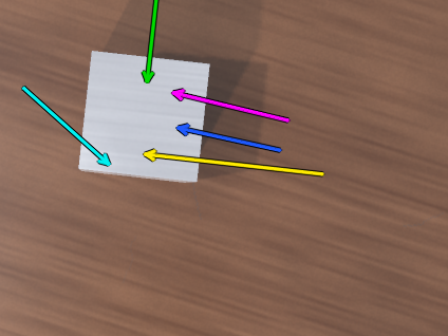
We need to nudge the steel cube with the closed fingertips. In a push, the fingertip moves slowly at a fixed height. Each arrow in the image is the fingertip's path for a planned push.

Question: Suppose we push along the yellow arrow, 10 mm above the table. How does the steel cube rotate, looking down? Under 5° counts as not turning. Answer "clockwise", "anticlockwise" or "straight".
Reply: clockwise
